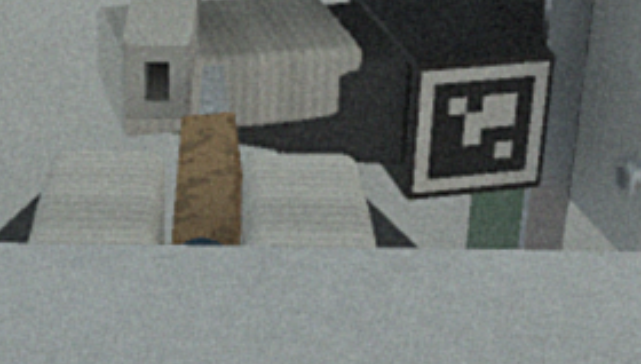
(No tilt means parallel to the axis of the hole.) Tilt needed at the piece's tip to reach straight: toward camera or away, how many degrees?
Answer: Away, 6.2°
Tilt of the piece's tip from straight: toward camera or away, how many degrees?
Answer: Toward, 6.2°
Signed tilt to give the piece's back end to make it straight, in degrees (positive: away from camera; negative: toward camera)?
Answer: -6.2°
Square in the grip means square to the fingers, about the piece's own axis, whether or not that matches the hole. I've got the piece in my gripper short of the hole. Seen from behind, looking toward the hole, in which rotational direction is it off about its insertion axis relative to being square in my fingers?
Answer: Counter-clockwise
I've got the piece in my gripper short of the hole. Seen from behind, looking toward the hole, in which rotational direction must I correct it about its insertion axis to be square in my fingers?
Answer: Clockwise
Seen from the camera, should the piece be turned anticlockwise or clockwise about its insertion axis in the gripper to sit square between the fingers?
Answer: Clockwise
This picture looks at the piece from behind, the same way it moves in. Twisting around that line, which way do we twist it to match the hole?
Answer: Clockwise.
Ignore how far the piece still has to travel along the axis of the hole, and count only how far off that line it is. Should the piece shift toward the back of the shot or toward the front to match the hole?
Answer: Toward the back
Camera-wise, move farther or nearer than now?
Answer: Farther
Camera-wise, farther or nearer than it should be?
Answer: Nearer
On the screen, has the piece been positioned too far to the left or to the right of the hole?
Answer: It has been positioned too far to the right.
